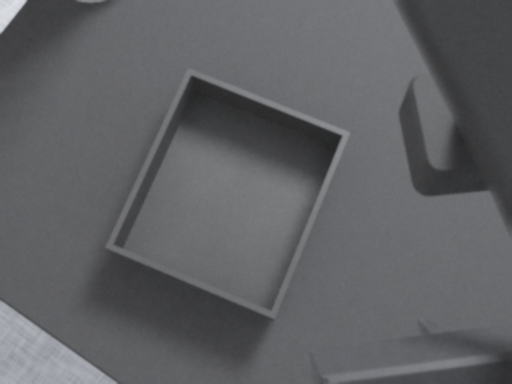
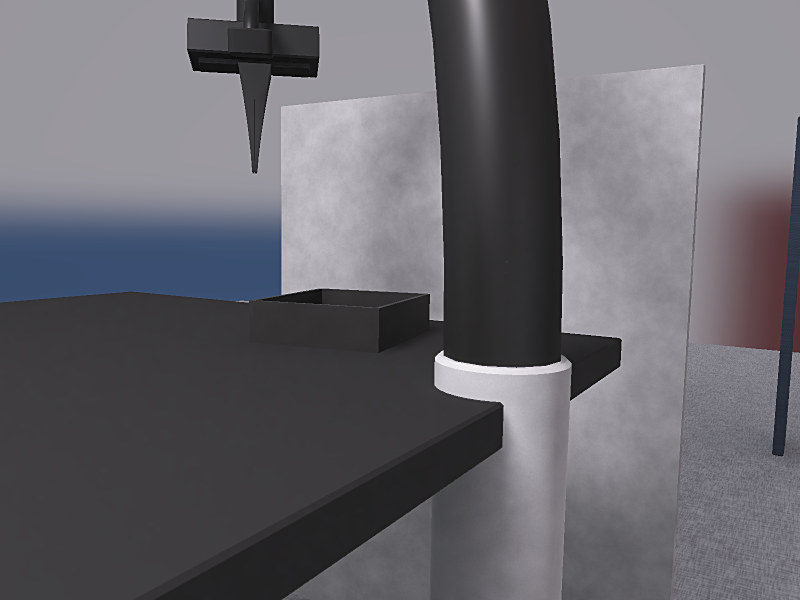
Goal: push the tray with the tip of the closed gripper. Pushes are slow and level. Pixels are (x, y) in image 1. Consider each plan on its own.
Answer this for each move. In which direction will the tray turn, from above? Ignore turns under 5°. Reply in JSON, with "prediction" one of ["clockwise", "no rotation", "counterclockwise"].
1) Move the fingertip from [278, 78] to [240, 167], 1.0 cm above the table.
{"prediction": "no rotation"}
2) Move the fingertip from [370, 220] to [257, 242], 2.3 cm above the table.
{"prediction": "clockwise"}
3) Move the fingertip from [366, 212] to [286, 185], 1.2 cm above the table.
{"prediction": "counterclockwise"}
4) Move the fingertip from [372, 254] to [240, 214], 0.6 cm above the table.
{"prediction": "clockwise"}
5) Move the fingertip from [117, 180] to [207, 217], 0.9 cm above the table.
{"prediction": "counterclockwise"}
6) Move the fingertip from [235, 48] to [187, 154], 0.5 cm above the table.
{"prediction": "counterclockwise"}
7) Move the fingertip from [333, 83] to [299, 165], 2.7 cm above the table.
{"prediction": "clockwise"}
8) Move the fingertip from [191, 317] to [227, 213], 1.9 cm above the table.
{"prediction": "no rotation"}
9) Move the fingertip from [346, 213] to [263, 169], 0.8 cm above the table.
{"prediction": "counterclockwise"}
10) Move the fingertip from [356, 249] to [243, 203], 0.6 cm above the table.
{"prediction": "no rotation"}
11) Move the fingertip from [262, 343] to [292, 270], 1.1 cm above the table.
{"prediction": "counterclockwise"}
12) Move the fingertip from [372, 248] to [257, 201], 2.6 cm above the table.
{"prediction": "no rotation"}
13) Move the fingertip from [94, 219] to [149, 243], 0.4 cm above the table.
{"prediction": "counterclockwise"}
